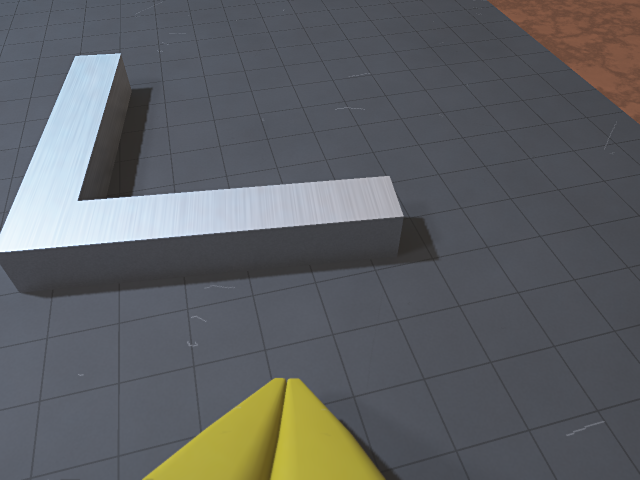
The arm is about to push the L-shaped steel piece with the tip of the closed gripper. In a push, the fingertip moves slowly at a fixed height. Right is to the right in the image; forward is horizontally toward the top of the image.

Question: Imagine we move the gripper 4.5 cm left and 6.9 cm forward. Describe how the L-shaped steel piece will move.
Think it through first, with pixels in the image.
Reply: The push goes from [287, 398] to [172, 222].
In the image, it goes mostly up.
The center of mass is at [147, 184].
The push's line passes through the center of mass.
Pushing up, through the center of mass, slides it with almost no turn.
Answer: It slides along with almost no turn.

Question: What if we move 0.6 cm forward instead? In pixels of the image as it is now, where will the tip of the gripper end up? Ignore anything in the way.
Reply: [288, 380]

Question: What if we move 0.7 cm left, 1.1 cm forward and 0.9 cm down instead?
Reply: [266, 376]

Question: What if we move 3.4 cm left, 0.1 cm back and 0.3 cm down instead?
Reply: [164, 406]
